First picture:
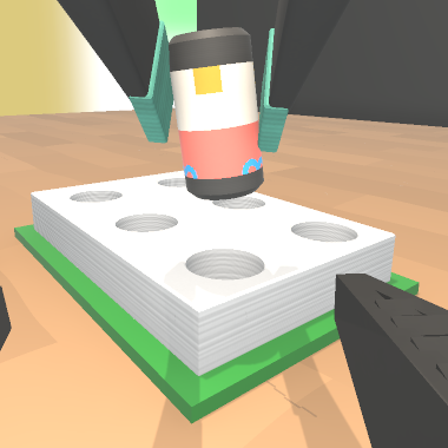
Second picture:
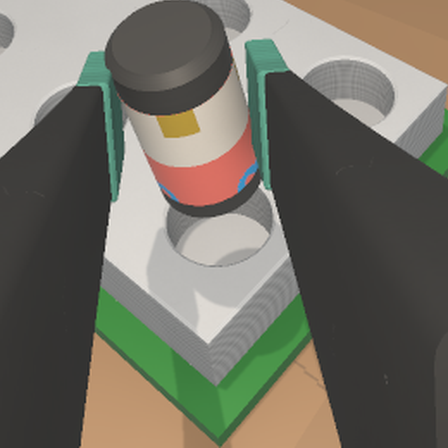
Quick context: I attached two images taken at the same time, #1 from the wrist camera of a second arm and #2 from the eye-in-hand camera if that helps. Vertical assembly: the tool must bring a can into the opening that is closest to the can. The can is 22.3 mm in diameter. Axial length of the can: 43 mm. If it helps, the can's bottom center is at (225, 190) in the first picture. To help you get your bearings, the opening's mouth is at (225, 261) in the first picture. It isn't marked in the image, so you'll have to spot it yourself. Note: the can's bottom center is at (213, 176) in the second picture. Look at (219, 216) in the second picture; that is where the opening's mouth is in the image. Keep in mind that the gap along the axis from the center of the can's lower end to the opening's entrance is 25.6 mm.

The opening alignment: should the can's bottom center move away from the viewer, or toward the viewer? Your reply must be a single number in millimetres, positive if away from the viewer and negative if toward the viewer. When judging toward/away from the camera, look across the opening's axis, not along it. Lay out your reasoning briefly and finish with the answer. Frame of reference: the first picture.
The first picture: bottom at (225, 190), opening at (225, 261)
The second picture: bottom at (213, 176), opening at (219, 216)
Let g be the gap along the axis, d the offset away from the first picture's camera, and s the offset to the right in the first picture
s ≈ -0.2 mm
In the first picture it looks 20.1 mm out along the axis: 0.92 g + 0.4 d = 20.1
In the second picture it looks 8.1 mm out along the axis: 0.58 g + 0.82 d + 0.01 s = 8.1
Solving: g = 25.3 mm, d = -8.0 mm
=> +8.0

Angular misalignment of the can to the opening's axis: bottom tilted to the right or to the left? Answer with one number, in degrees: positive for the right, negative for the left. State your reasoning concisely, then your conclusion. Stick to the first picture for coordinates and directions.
Bottom at (225, 190)
30 mm back along its center line: (213, 84)
If it were straight, that would be at (228, 83)
The difference has a component of 14.5 px to the left
At about 3.69 px/mm, that's 14.5 / 3.69 = 3.9 mm
Its top leans asin(3.9 / 30) = 7° that way, so its bottom points to the right
=> +7
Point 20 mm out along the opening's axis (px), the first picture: (226, 201)
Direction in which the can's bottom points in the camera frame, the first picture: [0.12, 0.96, 0.26]
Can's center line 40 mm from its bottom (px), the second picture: (165, 47)
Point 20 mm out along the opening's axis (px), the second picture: (211, 162)
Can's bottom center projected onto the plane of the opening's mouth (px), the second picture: (223, 246)
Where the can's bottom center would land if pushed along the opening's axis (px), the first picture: (224, 272)

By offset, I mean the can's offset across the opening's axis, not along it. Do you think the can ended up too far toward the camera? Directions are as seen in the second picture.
Yes

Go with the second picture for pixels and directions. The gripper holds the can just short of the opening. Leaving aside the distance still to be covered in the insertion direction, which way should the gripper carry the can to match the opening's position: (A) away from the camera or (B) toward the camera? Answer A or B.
A
